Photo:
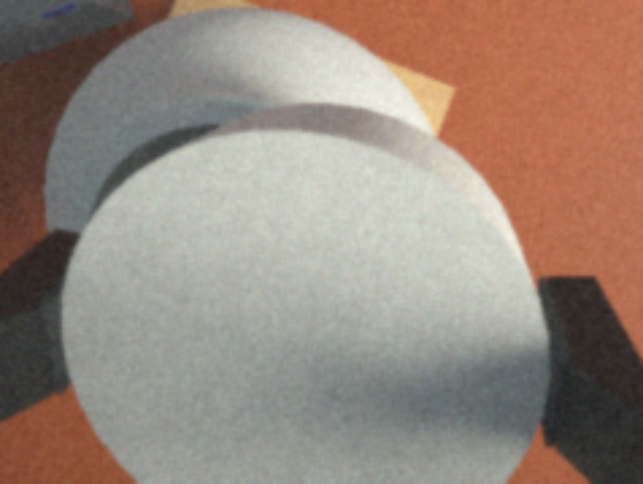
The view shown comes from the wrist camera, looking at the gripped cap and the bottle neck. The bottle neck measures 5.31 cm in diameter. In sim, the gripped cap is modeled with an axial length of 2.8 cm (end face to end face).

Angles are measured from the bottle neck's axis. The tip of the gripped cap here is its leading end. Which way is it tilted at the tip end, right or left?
right
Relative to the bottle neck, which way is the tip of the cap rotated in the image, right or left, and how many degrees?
Right, 9 degrees
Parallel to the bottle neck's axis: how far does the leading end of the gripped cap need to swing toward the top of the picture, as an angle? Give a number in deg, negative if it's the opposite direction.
-5
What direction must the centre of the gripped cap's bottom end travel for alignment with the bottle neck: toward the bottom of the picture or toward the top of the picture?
up
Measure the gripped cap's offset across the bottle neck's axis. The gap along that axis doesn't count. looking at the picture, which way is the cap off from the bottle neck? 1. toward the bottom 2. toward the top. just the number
1
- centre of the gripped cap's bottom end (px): [325, 291]
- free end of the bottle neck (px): [221, 260]
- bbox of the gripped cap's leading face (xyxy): [139, 102, 524, 452]
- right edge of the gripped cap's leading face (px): [523, 294]
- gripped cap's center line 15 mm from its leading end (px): [310, 328]
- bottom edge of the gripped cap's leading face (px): [331, 452]
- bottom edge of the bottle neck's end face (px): [225, 405]
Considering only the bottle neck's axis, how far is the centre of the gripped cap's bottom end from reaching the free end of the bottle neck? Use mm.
Can't tell exactly when looking along the axis: roughly 1 to 15 mm. A side view would settle it.
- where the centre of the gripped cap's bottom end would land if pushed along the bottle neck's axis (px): [324, 279]
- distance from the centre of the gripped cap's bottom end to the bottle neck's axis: 16 mm
